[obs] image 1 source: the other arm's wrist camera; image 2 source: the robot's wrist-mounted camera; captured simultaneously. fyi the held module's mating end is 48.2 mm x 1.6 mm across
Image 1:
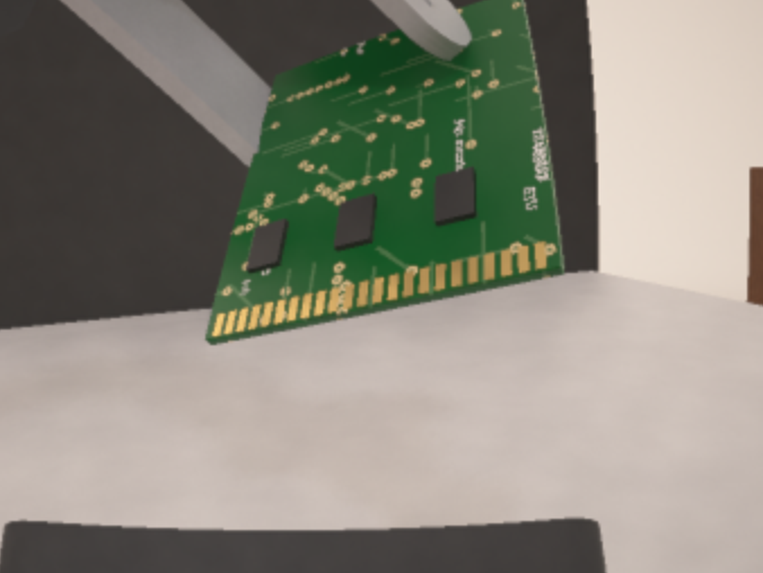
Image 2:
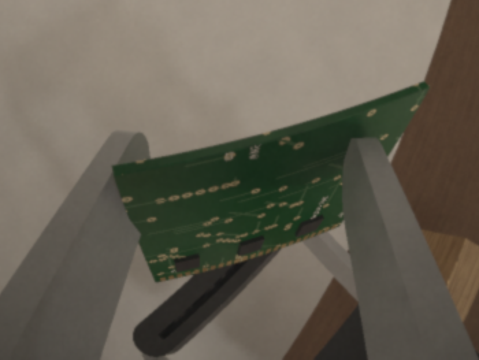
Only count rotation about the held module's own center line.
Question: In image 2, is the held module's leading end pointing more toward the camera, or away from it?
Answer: Away
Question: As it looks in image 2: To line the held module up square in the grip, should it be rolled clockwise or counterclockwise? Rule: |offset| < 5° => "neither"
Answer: Clockwise
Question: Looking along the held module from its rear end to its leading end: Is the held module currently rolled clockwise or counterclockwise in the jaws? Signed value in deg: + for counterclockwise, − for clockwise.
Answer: 23
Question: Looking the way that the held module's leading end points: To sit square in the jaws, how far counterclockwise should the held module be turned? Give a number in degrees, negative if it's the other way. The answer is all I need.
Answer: -23
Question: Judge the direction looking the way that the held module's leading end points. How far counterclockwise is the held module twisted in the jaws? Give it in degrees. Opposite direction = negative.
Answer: 23
